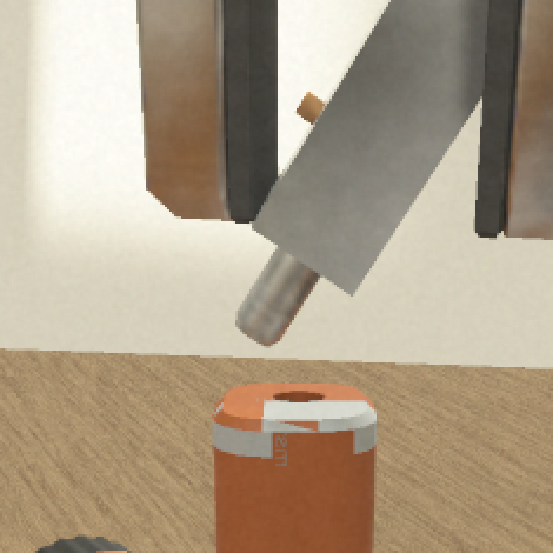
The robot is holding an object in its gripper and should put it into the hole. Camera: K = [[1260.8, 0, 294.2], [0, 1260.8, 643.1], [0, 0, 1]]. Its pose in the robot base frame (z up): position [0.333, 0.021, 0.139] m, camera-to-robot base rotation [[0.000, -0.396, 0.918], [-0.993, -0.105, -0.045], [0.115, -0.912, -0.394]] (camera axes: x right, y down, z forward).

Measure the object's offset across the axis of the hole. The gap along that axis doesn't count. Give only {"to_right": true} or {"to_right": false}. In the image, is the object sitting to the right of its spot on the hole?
{"to_right": false}

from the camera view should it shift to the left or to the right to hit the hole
to the right

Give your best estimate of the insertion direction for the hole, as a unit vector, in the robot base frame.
[-0.01, -0.11, -0.99]

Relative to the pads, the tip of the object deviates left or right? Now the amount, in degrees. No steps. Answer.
Left, 30 deg

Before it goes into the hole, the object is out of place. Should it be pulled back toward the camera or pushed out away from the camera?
Pushed out

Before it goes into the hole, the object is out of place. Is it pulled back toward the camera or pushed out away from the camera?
Pulled back

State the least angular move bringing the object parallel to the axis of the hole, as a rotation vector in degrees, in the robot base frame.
[-33, 0, 0]

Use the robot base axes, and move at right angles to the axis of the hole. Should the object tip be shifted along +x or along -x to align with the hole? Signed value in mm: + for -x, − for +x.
-10

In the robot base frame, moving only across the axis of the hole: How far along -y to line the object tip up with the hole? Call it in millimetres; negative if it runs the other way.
4

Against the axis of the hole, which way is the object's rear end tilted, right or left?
Right

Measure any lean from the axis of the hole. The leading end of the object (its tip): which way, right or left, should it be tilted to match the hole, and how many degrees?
Right, 33°
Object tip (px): (252, 335)
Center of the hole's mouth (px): (298, 396)
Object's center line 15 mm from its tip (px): (363, 159)
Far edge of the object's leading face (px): (252, 332)
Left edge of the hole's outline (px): (272, 396)
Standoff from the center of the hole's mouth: 7 mm
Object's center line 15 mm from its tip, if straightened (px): (249, 122)
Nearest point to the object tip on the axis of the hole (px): (298, 315)
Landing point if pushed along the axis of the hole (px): (253, 423)
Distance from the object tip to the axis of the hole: 11 mm
